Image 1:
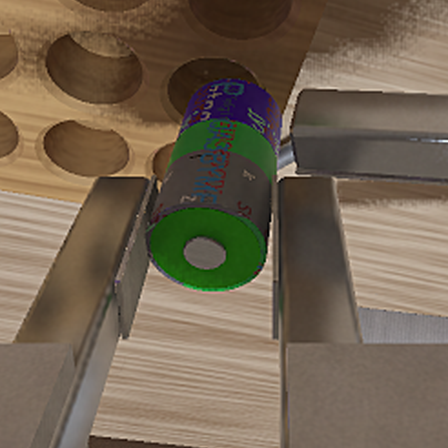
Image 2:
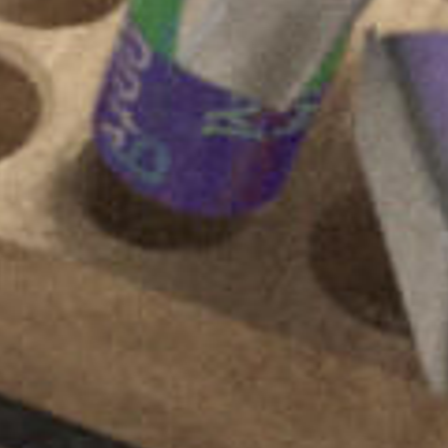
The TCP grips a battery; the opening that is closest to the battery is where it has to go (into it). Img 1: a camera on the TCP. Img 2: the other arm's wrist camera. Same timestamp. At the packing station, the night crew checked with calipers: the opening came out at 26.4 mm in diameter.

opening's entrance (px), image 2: (169, 168)
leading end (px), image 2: (189, 143)
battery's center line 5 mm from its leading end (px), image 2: (200, 114)

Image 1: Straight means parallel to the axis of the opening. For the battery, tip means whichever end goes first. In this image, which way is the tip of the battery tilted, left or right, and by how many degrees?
Right, 5 degrees

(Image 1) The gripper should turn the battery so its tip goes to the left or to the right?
So the tip goes to the left.
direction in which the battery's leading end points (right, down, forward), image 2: [-0.24, 0.79, 0.56]
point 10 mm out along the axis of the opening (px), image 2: (175, 114)

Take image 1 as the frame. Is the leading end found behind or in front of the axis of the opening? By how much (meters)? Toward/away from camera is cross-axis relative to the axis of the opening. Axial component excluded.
in front, 0.0030 m

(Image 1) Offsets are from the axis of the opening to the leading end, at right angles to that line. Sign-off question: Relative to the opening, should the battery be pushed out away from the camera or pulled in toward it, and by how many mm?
Out away from the camera, 3.0 mm
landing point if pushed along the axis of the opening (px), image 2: (182, 205)
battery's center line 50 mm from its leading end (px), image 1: (205, 250)
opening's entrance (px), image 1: (213, 98)

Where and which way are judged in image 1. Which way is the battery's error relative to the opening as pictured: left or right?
Right
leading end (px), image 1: (234, 120)
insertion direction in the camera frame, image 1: [0.00, -0.74, 0.68]
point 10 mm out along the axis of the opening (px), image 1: (211, 123)

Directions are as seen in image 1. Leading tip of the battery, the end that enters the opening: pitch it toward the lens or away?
Toward the lens

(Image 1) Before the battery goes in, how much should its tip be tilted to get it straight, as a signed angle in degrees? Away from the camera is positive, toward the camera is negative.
-11°
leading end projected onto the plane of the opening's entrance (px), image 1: (235, 92)

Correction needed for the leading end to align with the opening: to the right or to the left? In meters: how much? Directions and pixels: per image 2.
left, 0.0022 m

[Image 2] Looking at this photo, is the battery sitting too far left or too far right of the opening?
It's sitting too far right.
